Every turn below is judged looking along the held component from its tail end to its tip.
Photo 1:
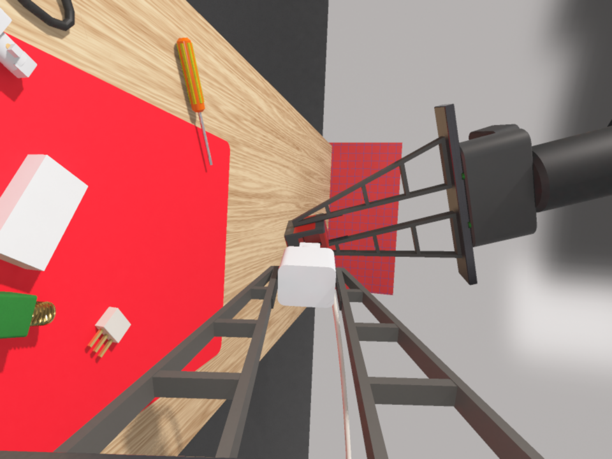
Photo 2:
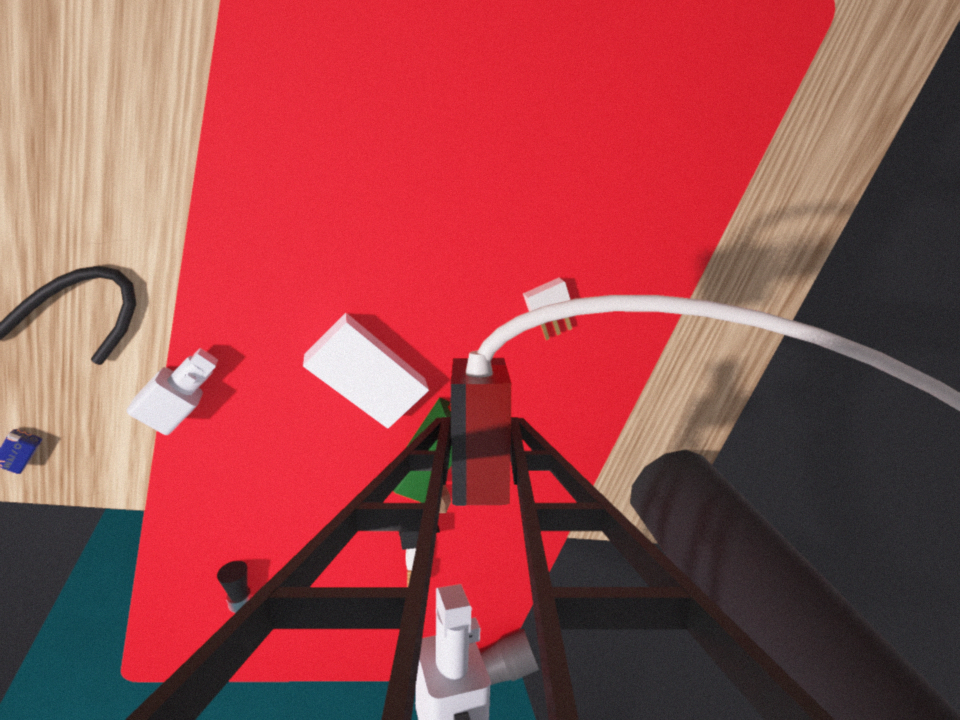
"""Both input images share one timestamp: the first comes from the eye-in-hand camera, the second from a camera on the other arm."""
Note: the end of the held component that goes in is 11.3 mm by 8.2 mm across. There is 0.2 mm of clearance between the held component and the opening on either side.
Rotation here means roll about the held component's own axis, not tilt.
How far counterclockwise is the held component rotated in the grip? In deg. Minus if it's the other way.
-1
